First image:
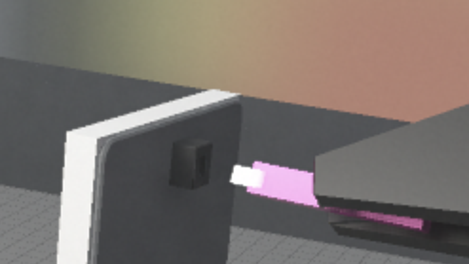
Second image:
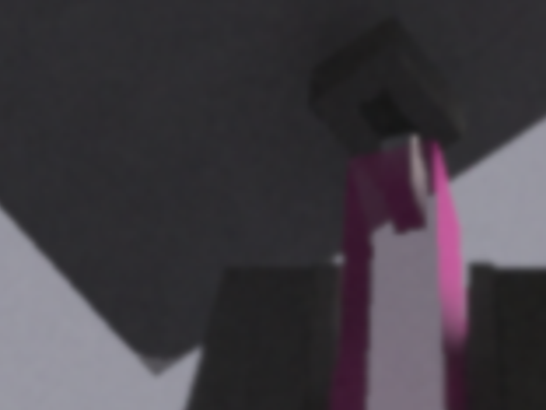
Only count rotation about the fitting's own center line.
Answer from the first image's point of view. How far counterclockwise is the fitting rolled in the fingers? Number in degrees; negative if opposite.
15.0
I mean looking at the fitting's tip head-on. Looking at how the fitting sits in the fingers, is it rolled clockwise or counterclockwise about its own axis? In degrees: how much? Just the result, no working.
Clockwise, 15.0°
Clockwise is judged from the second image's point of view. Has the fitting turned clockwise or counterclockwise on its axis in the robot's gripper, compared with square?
Counterclockwise
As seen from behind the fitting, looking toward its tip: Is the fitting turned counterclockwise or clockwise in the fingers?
Counterclockwise
